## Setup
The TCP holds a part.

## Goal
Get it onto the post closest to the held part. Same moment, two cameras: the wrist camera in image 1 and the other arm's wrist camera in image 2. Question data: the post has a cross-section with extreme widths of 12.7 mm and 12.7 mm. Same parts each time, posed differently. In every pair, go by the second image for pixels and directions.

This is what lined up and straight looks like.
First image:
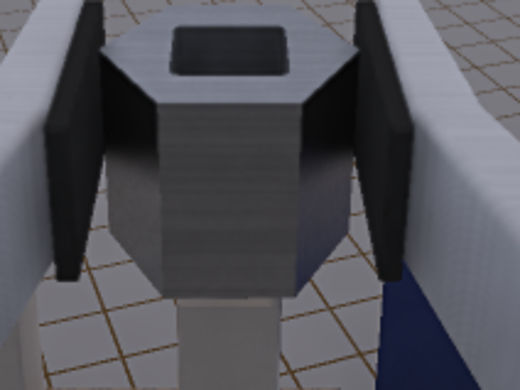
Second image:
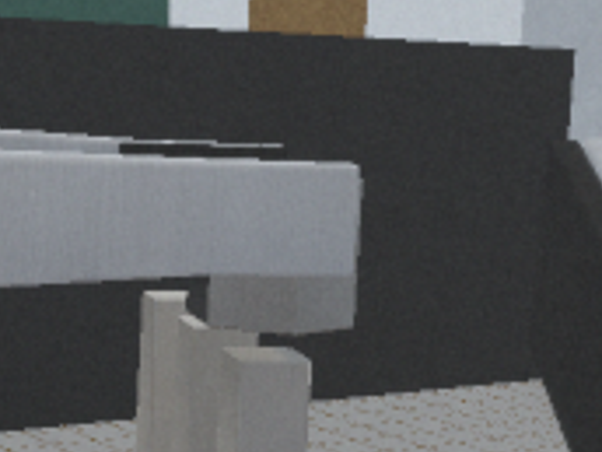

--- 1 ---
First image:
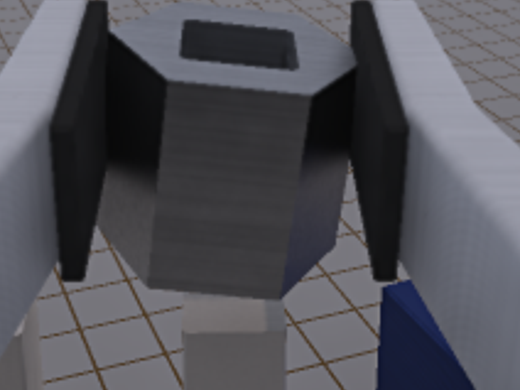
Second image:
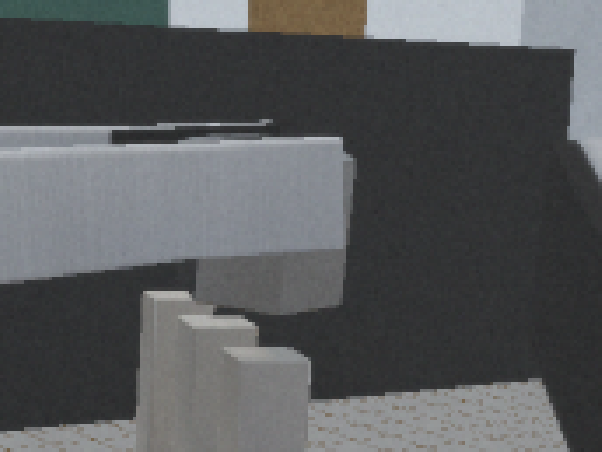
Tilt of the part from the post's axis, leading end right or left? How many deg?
2 deg left
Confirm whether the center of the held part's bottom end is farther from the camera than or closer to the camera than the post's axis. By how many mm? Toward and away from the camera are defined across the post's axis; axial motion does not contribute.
1.7 mm farther
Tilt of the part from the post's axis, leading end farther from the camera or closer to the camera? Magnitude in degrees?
6 deg farther
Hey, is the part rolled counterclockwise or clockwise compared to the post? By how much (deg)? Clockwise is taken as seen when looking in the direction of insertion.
1 deg clockwise
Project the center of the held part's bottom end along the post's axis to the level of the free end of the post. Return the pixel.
(254, 352)

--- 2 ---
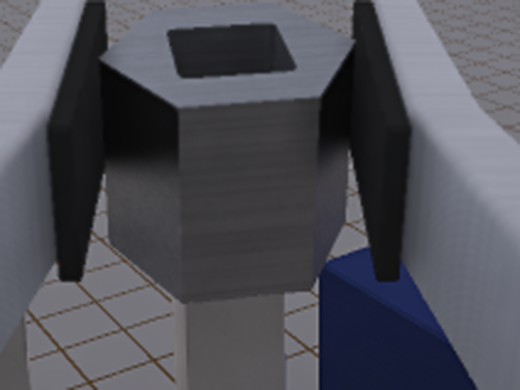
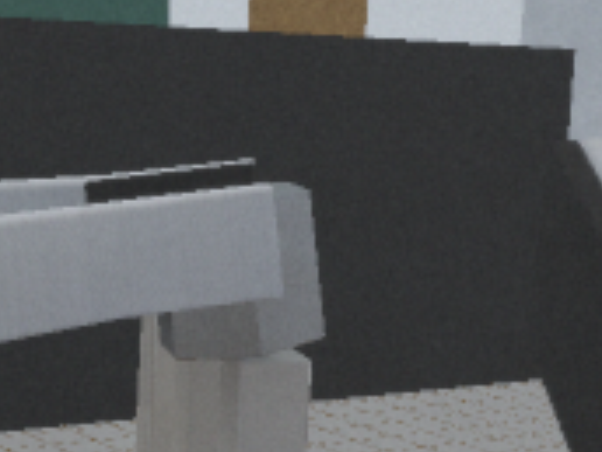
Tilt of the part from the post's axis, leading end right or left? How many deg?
9 deg right
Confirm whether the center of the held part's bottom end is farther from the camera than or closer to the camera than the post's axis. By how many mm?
1.0 mm closer
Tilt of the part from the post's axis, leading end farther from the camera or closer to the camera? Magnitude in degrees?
2 deg farther
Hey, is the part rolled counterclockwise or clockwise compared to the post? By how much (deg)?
3 deg clockwise
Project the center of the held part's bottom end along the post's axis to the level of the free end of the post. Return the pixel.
(240, 354)

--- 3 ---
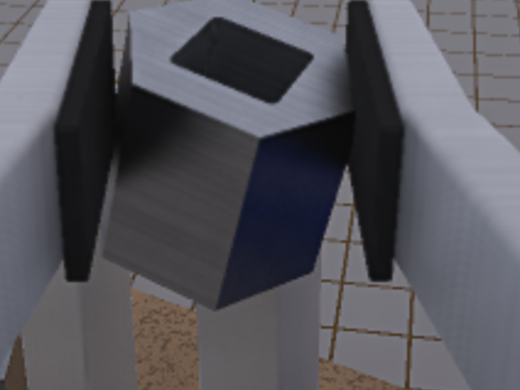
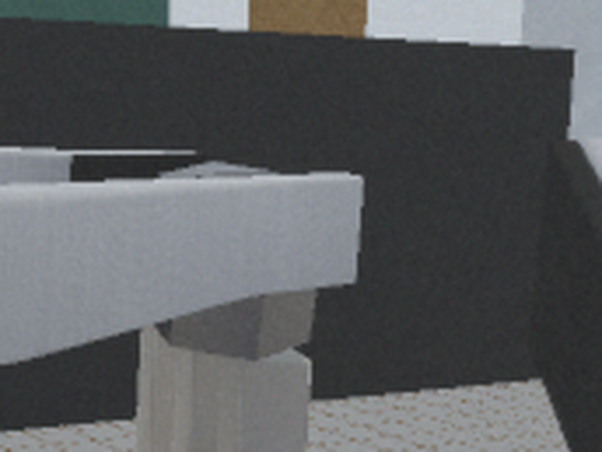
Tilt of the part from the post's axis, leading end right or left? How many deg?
4 deg left
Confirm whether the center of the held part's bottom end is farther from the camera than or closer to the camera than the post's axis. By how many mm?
2.2 mm farther
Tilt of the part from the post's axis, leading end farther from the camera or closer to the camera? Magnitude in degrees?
13 deg farther
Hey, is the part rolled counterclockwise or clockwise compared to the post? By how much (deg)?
6 deg counterclockwise
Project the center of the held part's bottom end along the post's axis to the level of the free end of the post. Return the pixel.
(223, 349)

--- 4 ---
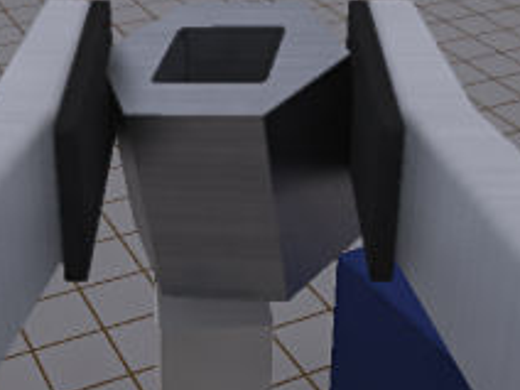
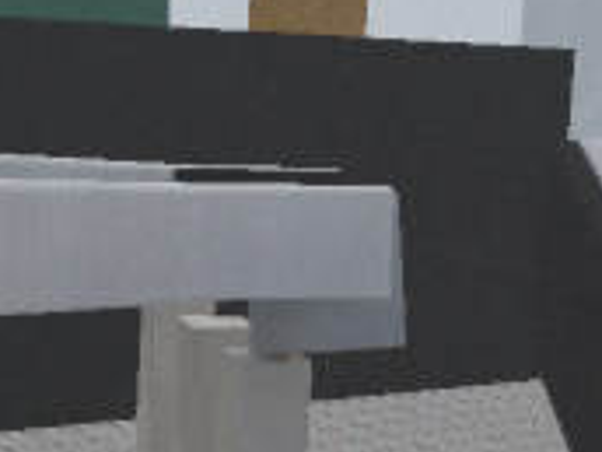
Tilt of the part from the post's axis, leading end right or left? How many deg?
6 deg right
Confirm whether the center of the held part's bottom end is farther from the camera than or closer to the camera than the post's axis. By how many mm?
2.2 mm closer
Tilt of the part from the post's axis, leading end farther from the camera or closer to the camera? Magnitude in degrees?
7 deg closer
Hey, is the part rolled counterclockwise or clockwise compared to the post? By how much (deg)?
20 deg clockwise
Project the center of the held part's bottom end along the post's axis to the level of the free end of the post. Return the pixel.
(328, 361)

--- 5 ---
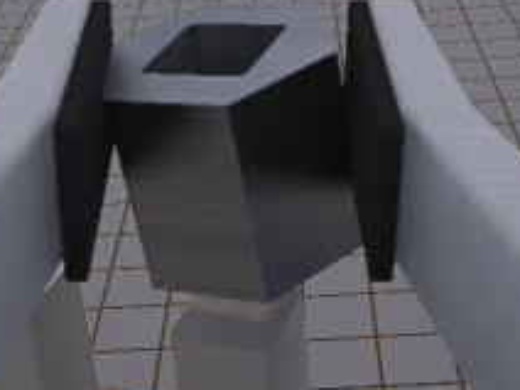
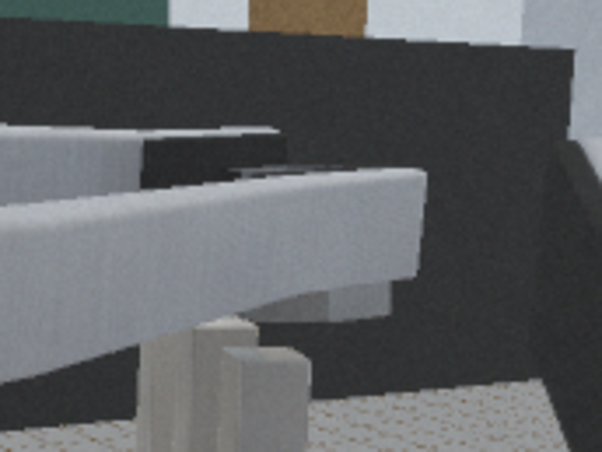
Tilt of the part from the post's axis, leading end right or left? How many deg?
4 deg right
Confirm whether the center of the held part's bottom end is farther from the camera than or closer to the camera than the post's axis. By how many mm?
1.7 mm farther
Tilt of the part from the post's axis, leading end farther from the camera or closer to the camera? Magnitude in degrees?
3 deg closer
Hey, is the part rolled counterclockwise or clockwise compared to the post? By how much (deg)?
3 deg clockwise
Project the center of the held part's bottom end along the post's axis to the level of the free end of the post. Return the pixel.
(303, 355)
